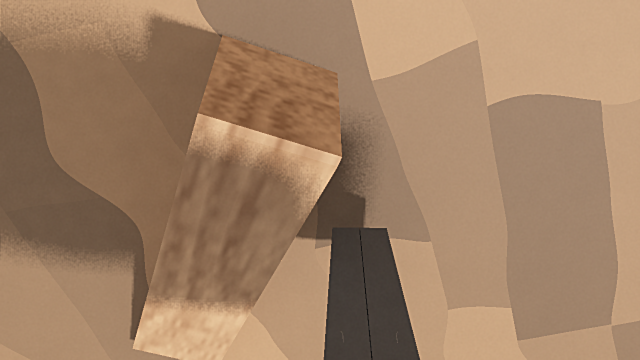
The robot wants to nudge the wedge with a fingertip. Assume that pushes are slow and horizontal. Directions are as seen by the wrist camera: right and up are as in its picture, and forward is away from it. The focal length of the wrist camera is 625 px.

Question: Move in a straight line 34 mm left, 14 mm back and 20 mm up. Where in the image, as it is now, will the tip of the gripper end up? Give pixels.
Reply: (195, 153)

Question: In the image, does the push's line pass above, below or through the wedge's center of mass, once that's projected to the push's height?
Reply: Above it

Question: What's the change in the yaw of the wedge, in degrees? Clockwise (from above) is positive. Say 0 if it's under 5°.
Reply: -22
